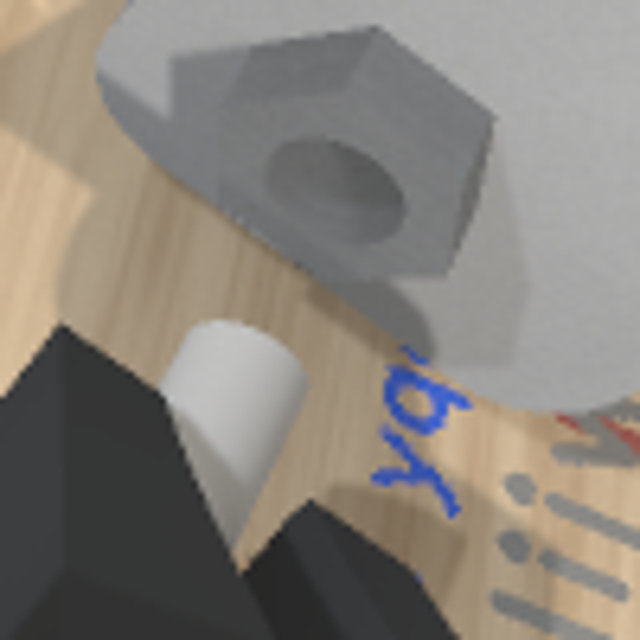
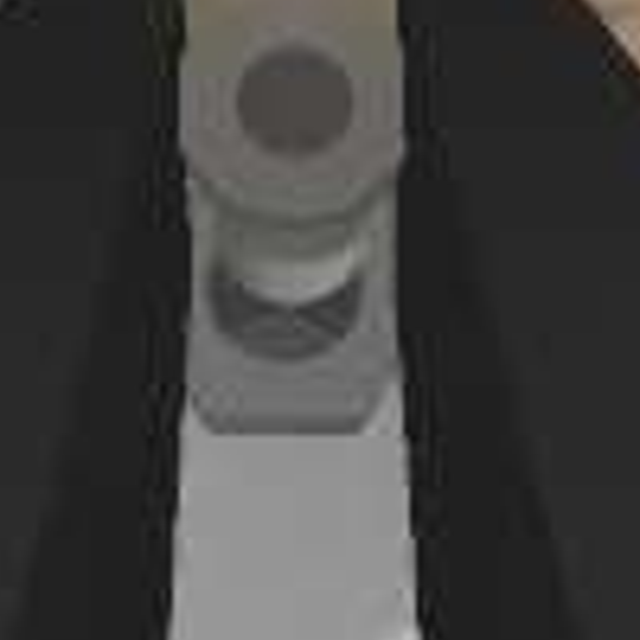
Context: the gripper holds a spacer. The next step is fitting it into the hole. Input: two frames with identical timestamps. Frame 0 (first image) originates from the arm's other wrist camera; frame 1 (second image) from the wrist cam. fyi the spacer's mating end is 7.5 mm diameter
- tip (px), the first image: [245, 366]
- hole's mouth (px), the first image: [333, 192]
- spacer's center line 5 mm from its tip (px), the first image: [211, 435]
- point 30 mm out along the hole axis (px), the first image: [128, 595]
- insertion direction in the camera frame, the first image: [0.44, -0.71, 0.55]
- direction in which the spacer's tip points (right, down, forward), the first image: [0.44, -0.71, 0.55]
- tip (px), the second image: [290, 231]
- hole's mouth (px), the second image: [284, 286]
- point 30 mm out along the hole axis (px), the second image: [289, 123]
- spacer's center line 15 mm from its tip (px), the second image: [293, 141]
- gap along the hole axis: 1.5 cm
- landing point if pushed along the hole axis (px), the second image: [287, 298]
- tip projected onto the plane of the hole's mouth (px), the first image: [337, 186]
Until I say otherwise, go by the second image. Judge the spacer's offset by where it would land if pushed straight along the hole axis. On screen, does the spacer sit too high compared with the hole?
No
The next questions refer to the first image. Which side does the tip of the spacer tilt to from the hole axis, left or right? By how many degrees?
0°
